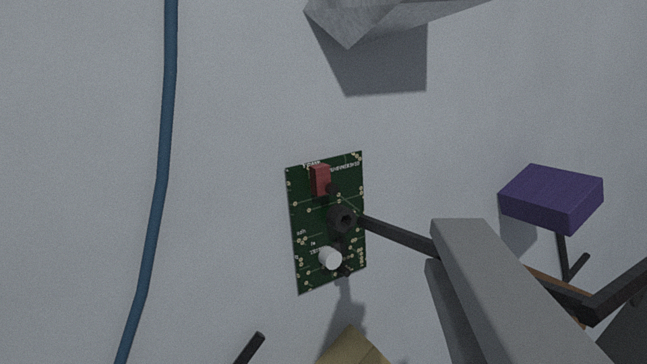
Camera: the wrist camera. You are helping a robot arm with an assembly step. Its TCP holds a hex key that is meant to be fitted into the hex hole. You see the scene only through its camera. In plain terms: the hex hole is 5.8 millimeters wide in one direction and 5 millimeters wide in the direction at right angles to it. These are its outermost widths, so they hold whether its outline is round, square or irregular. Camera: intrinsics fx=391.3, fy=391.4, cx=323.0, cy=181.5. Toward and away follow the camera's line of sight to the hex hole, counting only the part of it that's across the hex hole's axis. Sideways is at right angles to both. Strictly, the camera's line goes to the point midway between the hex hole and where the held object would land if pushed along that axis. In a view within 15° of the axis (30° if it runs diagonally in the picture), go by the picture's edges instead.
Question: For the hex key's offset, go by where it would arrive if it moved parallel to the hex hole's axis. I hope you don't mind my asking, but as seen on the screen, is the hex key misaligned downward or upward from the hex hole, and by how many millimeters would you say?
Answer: Upward, 3.0 mm

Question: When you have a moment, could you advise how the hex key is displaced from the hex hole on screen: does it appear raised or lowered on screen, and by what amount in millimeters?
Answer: Raised, 3.0 mm

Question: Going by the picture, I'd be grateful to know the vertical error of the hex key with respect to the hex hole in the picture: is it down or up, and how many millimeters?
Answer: Up, 3.0 mm

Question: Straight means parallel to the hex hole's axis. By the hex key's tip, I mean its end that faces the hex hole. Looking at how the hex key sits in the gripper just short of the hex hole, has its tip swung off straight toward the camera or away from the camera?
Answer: Its tip has swung 3° away from the camera.

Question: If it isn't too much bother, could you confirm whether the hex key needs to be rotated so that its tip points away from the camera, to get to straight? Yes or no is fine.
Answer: No

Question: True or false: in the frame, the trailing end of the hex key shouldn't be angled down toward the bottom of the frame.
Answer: False

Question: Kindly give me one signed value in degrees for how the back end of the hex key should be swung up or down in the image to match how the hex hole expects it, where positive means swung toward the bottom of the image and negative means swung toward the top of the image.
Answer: +4°
